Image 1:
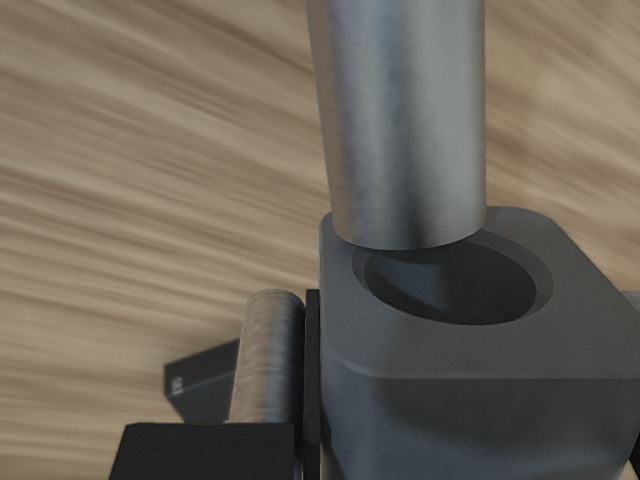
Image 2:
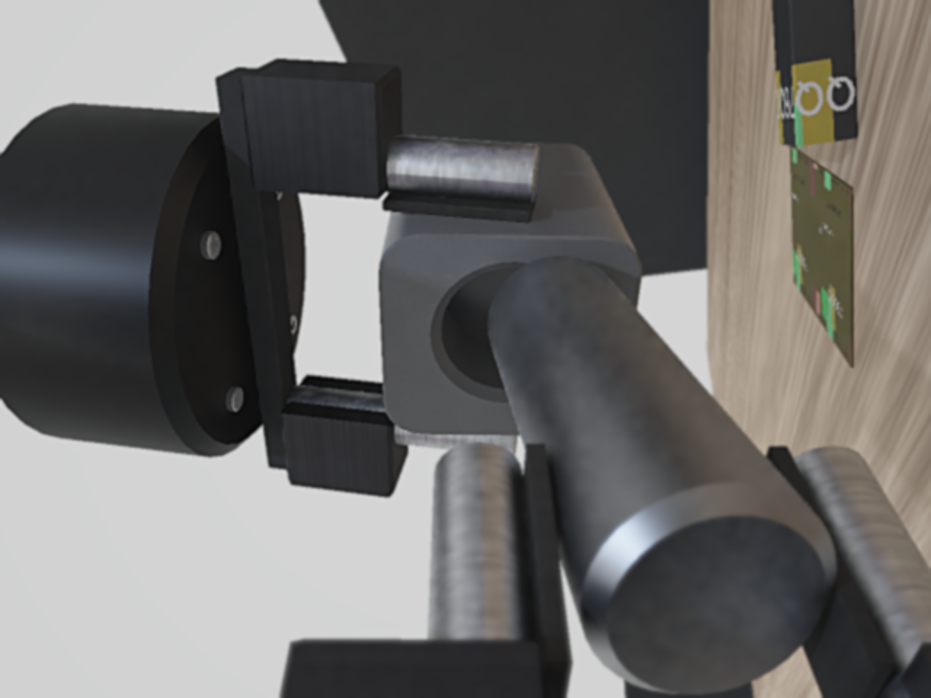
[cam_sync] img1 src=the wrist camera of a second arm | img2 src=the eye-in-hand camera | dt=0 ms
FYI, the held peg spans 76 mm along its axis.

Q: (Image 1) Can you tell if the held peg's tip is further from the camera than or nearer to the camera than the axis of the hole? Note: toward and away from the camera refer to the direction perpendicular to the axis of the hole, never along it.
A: further
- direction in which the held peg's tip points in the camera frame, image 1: [0.13, 0.91, 0.39]
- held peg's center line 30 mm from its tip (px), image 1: [395, 37]
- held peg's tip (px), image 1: [408, 229]
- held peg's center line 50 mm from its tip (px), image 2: [633, 460]
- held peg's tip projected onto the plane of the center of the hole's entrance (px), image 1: [407, 243]
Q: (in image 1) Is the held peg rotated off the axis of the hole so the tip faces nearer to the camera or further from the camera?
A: nearer
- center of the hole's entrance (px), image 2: [511, 336]
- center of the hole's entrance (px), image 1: [449, 265]
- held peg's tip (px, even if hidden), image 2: [553, 318]
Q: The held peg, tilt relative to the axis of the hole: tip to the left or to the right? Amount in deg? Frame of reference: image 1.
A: right, 9°
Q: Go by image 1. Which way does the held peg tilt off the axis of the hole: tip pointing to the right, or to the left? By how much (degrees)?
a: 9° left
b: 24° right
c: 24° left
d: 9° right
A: d
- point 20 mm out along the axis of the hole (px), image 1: [467, 141]
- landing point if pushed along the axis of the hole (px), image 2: [551, 311]
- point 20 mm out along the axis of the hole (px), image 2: [518, 395]
